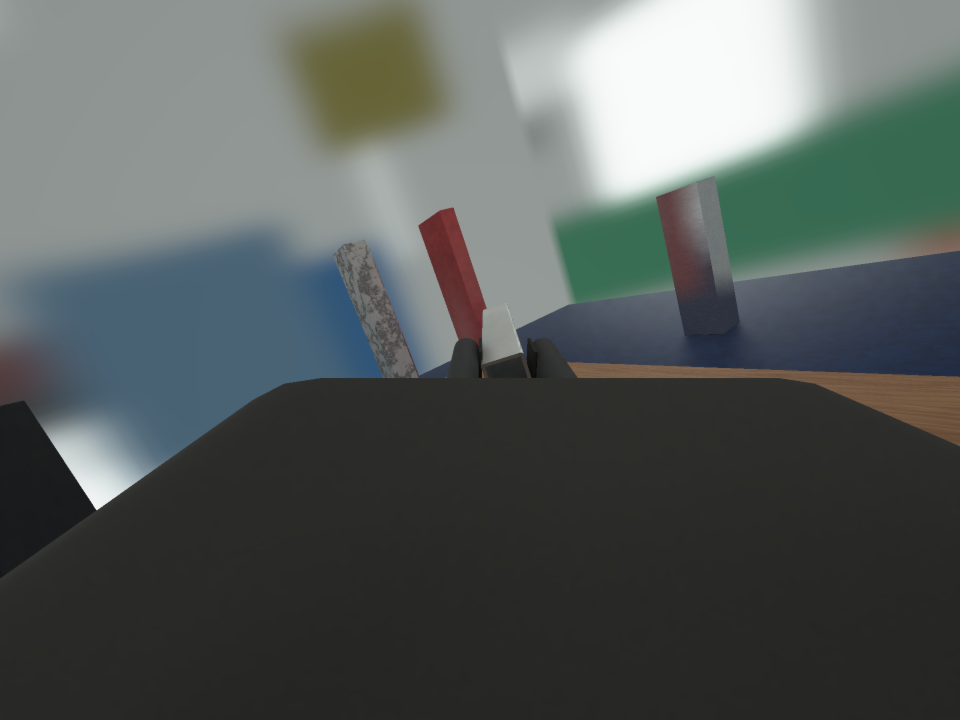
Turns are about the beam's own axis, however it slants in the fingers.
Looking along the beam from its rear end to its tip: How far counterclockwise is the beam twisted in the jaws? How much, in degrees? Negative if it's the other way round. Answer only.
19

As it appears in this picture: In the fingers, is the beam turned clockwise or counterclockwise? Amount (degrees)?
19° counterclockwise

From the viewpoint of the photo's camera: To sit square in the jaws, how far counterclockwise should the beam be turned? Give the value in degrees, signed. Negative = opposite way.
-19

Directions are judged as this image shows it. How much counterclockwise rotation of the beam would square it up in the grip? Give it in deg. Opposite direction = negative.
-19
